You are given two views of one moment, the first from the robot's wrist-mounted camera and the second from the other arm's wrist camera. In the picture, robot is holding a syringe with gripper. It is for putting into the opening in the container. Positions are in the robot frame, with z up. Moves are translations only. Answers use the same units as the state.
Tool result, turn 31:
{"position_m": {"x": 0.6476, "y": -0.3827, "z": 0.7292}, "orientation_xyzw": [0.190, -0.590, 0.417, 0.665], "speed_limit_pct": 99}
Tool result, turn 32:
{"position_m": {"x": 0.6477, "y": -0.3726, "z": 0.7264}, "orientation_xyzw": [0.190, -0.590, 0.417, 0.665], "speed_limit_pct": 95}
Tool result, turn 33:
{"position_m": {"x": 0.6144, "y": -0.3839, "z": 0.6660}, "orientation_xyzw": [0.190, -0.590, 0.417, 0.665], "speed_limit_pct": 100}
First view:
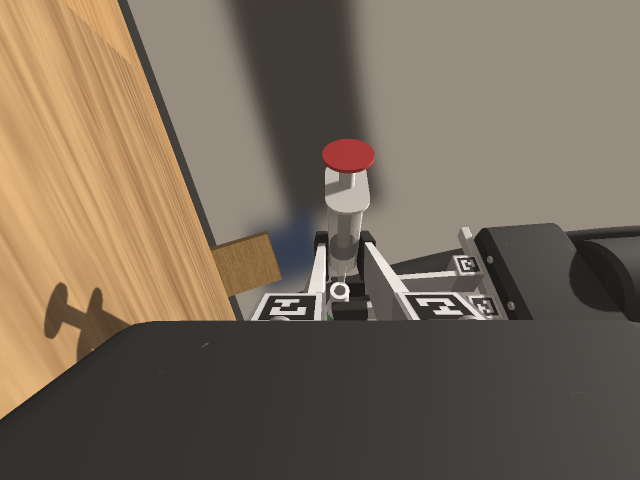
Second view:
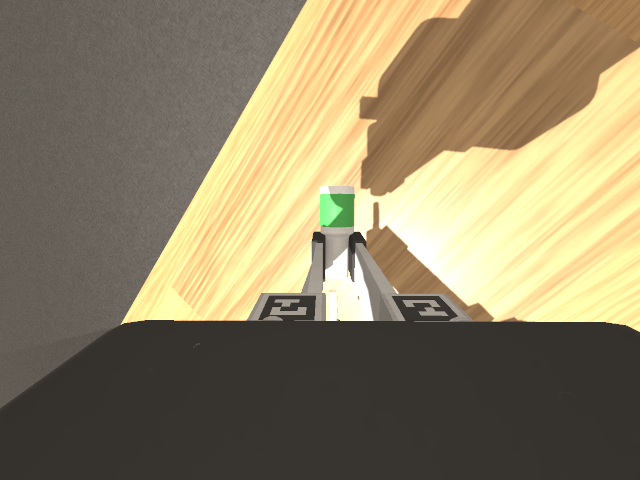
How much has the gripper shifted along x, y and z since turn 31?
{"x": -0.0332, "y": -0.0012, "z": -0.0632}
